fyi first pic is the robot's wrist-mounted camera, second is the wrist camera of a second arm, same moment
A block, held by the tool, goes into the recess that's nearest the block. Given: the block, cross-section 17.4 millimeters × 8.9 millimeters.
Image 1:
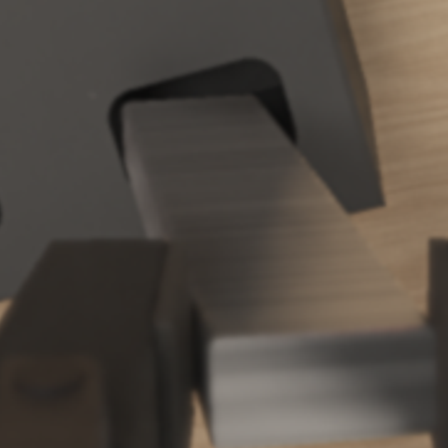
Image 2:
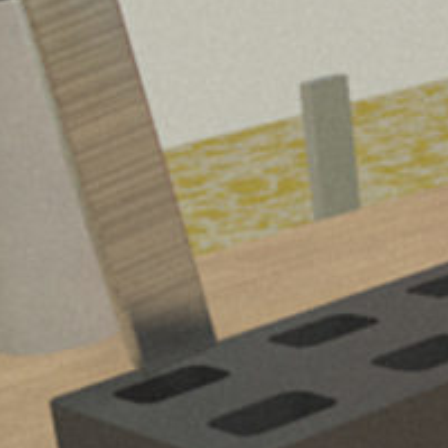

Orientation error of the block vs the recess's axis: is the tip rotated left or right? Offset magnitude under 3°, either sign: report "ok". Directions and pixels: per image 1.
Left
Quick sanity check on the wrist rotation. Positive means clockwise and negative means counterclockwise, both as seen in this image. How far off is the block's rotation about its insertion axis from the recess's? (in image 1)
14°
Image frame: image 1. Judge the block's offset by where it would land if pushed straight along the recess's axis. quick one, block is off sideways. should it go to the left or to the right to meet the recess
to the right
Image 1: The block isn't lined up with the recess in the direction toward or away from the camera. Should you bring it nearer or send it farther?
Farther
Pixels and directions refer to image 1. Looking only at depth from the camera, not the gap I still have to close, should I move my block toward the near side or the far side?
Toward the far side.
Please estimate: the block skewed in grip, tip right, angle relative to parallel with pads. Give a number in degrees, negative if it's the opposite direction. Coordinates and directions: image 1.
-10
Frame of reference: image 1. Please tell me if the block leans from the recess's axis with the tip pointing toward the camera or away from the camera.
Away
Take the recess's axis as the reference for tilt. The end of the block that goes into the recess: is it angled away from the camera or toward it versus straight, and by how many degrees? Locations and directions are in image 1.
Away from the camera, 7°
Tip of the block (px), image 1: (191, 132)
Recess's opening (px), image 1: (202, 127)
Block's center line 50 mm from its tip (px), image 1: (249, 244)
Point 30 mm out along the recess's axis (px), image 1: (187, 209)
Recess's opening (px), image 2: (172, 383)
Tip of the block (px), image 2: (174, 354)
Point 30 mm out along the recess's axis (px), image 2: (151, 243)
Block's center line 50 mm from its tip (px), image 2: (104, 127)
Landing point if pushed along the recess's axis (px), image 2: (178, 384)
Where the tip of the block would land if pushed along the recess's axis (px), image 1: (194, 116)
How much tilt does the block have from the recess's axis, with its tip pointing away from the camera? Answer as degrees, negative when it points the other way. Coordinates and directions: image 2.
8
